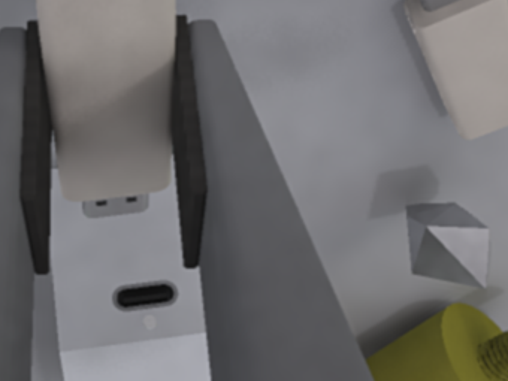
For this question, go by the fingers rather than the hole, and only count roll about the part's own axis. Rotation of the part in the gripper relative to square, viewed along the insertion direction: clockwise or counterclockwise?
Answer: Counterclockwise

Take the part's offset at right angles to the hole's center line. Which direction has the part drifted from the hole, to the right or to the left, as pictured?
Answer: It has drifted to the left.

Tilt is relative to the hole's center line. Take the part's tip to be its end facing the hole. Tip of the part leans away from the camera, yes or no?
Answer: No

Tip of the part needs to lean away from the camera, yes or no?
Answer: Yes

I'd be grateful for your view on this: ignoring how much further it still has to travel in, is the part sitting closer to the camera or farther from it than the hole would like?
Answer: closer

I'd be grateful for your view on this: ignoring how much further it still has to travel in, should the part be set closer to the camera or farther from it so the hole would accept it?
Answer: farther
